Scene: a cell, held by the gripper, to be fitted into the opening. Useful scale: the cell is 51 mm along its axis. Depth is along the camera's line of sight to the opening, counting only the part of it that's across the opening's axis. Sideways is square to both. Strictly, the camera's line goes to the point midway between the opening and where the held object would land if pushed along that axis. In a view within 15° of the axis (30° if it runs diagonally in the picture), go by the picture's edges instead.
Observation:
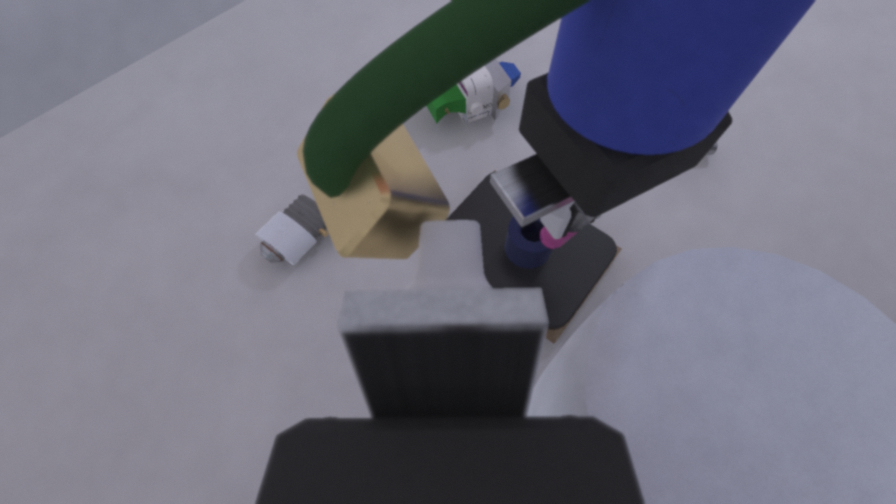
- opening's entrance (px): [533, 229]
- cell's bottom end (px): [552, 236]
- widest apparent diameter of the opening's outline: 25 px
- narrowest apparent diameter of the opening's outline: 22 px
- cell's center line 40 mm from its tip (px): [580, 210]
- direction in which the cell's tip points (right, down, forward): [-0.08, 0.26, 0.96]
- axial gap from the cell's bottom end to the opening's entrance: 10 mm
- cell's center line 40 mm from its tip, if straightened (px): [569, 196]
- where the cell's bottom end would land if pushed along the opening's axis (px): [548, 244]

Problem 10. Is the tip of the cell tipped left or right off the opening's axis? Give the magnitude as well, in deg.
left, 10 degrees

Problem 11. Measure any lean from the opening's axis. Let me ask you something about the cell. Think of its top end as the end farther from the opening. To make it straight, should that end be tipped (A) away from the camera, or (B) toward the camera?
A

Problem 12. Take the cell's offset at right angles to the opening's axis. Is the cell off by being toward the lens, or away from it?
Toward the lens, 6 mm.

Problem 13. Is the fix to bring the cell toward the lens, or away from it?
Away from the lens, 6 mm.
